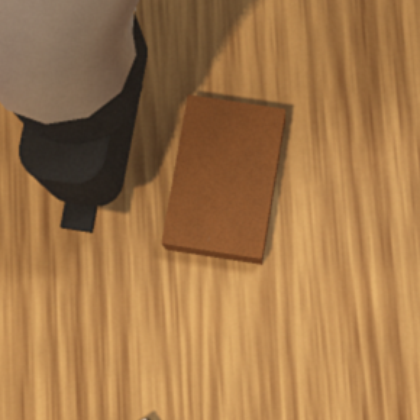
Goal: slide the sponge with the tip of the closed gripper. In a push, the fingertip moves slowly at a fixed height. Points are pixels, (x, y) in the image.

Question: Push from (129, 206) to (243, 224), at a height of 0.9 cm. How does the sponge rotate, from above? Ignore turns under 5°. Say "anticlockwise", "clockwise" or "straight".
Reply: anticlockwise
